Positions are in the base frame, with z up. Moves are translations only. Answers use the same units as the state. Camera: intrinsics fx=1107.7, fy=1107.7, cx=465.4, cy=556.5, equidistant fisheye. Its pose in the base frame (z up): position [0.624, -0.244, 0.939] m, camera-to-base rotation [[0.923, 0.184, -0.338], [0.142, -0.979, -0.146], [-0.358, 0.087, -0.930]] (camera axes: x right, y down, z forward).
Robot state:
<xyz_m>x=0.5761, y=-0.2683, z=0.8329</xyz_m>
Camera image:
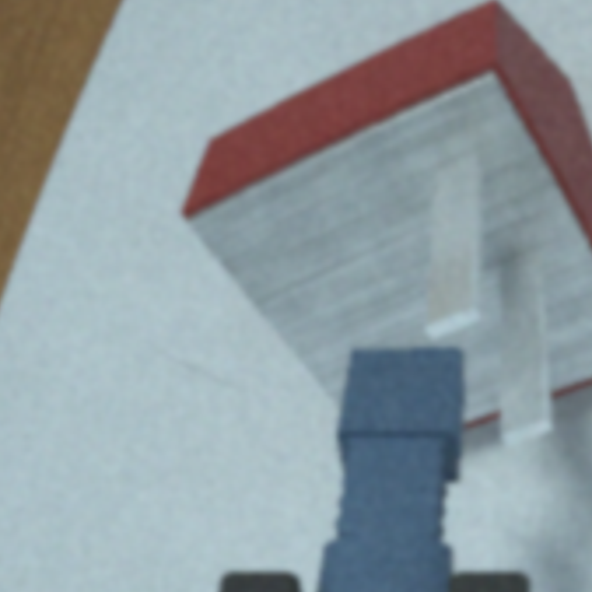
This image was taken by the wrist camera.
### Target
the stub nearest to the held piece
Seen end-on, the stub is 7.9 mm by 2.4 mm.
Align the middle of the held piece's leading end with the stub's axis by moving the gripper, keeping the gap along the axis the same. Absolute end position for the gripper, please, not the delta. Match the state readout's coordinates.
x=0.5811, y=-0.2678, z=0.8308
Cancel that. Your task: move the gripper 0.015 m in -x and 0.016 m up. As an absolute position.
x=0.5611, y=-0.2683, z=0.8489
